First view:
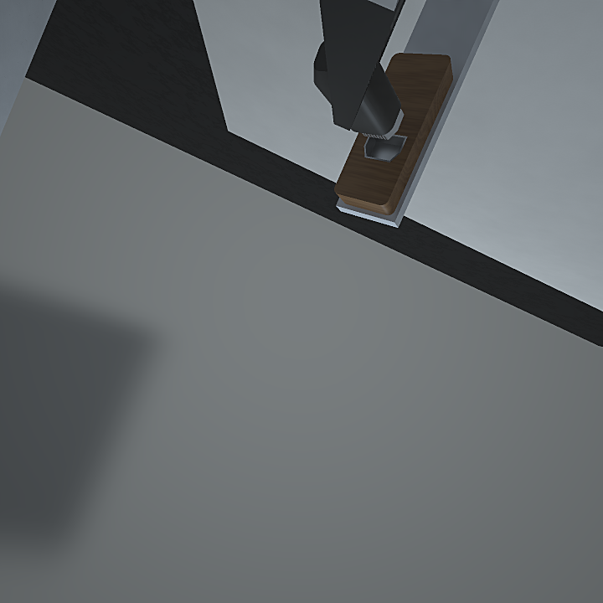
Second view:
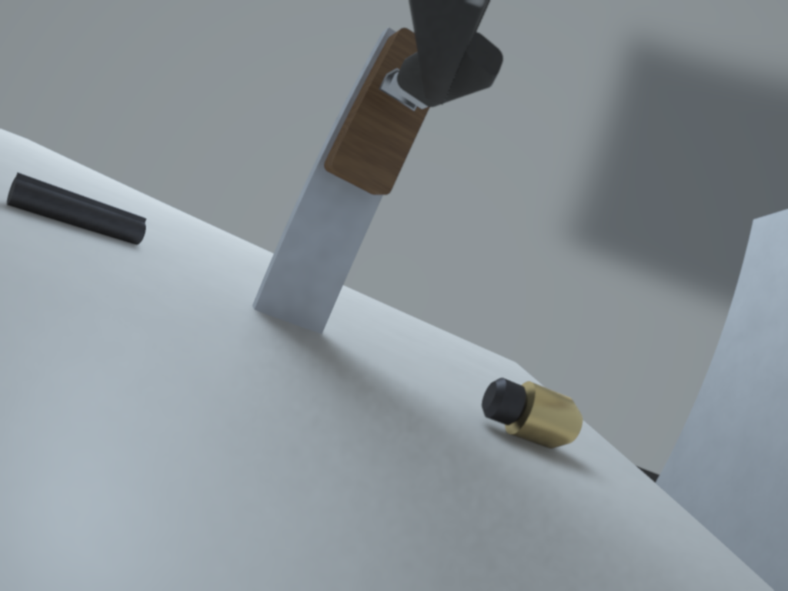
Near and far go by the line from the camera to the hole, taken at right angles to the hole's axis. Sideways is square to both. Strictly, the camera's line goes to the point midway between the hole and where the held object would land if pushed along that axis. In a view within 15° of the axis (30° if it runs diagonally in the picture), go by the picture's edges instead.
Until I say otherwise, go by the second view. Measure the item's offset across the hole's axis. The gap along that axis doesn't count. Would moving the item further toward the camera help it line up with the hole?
No
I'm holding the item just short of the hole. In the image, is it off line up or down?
down
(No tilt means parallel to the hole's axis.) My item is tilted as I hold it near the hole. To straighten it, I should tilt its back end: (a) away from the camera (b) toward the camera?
b
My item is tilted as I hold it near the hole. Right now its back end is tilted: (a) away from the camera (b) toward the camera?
a
